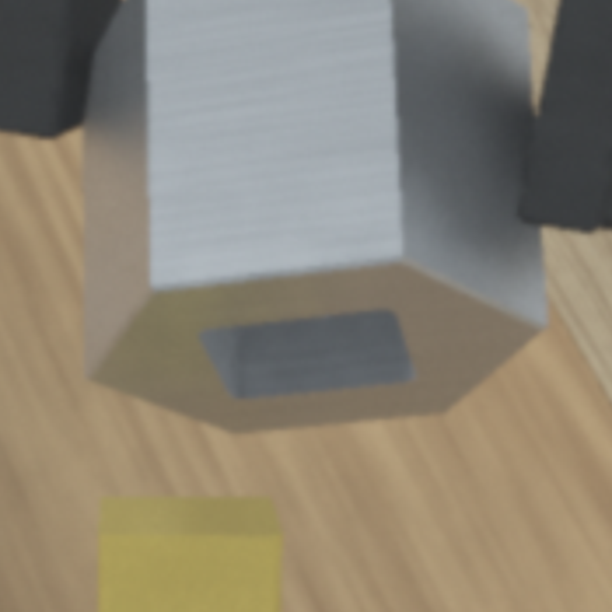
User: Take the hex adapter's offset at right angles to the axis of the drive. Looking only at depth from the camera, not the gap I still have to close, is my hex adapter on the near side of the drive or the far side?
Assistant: It's on the near side.
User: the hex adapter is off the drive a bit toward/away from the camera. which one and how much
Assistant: toward, 3.4 mm
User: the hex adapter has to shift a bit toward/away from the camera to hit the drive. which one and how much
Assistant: away, 3.4 mm
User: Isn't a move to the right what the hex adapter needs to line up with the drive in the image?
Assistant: No
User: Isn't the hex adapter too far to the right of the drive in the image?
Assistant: Yes
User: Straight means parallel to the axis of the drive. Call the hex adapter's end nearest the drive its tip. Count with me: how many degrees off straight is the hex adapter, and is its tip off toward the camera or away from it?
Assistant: 31 degrees, toward the camera.
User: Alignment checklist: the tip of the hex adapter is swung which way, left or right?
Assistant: right
